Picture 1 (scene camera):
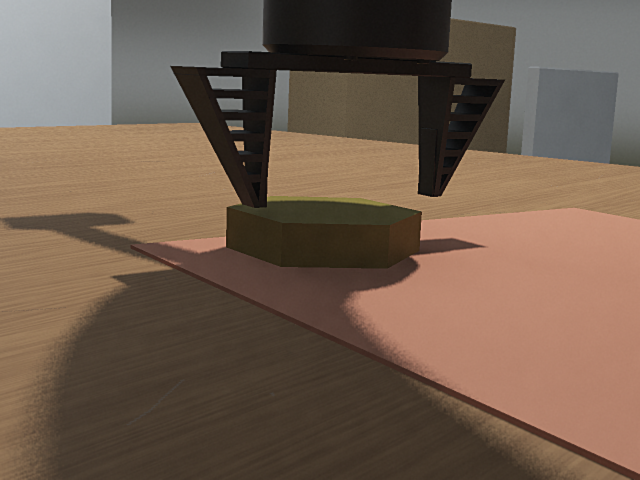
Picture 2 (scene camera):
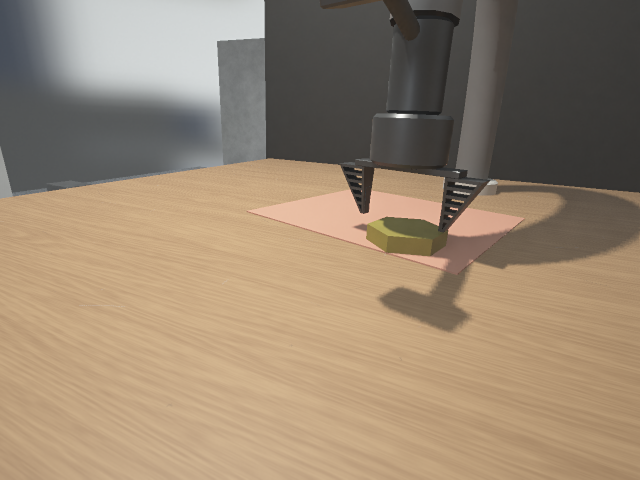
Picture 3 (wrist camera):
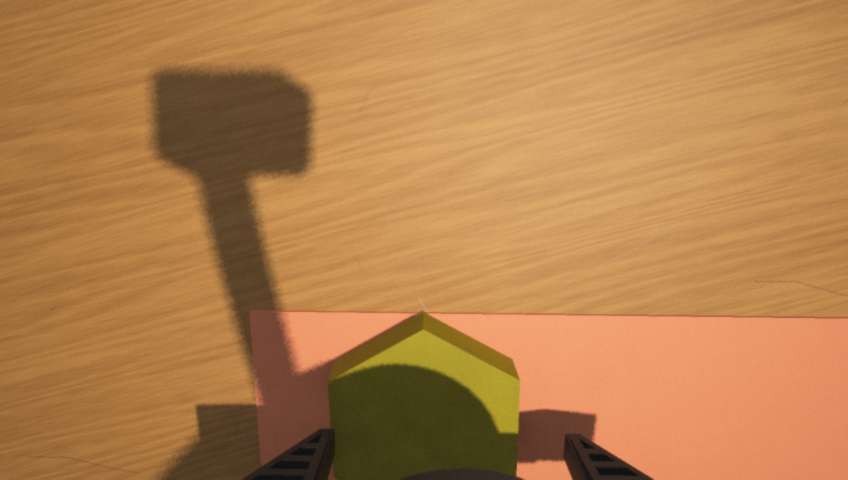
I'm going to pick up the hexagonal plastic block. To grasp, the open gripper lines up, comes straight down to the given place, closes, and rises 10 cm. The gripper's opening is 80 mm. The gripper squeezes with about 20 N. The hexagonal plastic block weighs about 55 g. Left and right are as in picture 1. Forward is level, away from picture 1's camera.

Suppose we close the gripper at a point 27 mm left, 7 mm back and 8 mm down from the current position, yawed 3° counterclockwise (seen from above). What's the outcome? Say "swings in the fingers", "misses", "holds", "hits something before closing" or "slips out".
hits something before closing
